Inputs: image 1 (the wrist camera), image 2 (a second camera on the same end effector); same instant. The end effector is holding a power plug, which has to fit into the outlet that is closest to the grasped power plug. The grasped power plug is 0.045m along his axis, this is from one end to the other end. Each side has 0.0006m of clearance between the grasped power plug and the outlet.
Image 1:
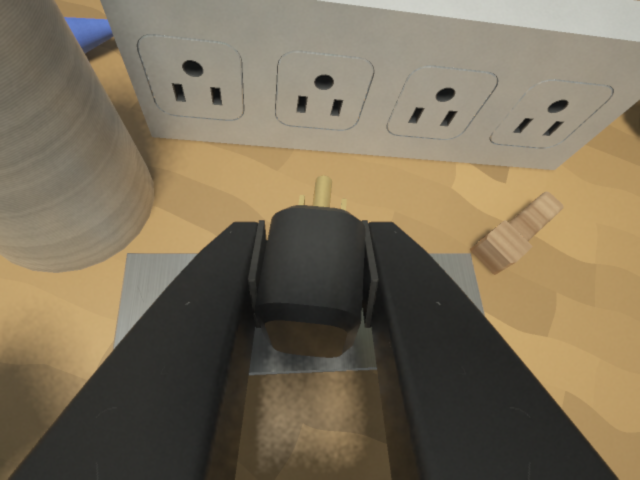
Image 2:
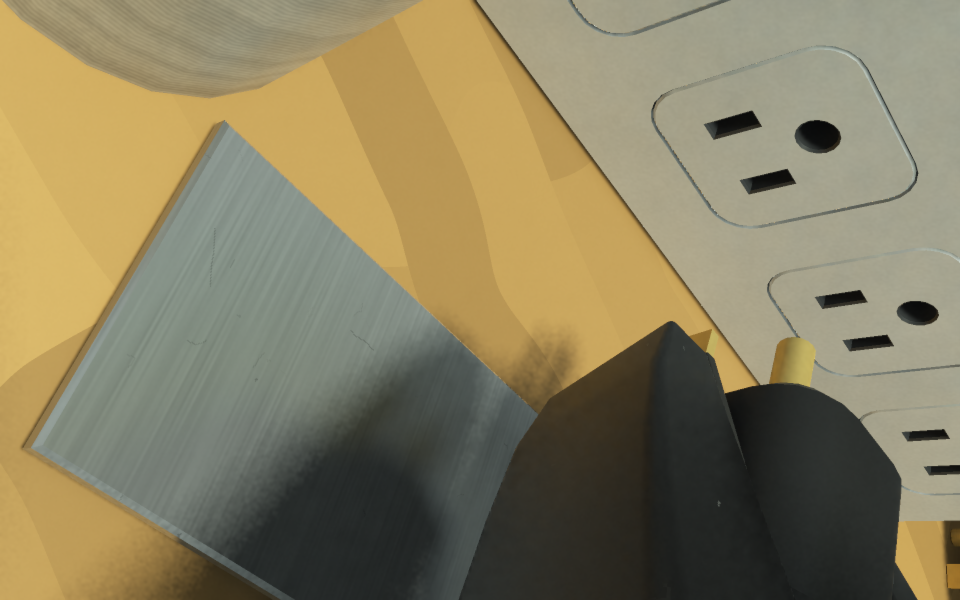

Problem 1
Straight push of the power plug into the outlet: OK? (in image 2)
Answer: No. Swing the power plug's rear end 7.5° farther from the camera, pivoting on its tip. Twist it 7.4° clockwise, as seen from its rear end. Shift the power plug 3.0 mm left and 2.3 mm farther from the camera. Then push it straight in.
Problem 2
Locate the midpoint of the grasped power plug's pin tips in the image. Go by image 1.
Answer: (323, 192)
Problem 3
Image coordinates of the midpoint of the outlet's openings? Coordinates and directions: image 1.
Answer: (321, 95)
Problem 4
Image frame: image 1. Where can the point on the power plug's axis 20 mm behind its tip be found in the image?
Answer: (316, 251)
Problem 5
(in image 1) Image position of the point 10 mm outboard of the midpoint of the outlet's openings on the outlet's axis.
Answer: (321, 117)
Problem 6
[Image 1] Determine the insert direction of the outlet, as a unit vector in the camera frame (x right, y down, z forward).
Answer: [0.00, -0.91, 0.40]
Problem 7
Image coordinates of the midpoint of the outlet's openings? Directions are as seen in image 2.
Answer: (781, 146)
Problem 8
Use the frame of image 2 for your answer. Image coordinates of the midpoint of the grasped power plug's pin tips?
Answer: (755, 359)
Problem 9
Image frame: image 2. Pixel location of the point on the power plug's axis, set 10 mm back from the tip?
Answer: (742, 417)
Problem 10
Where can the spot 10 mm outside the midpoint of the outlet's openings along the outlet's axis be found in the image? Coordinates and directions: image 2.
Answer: (770, 192)
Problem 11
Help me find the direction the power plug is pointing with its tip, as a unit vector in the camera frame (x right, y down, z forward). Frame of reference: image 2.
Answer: [0.33, -0.68, 0.66]
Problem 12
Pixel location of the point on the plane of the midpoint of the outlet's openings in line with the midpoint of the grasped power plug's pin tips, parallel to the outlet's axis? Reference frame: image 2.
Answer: (803, 138)
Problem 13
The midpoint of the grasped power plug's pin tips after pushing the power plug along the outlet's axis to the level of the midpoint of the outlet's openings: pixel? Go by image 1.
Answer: (322, 87)
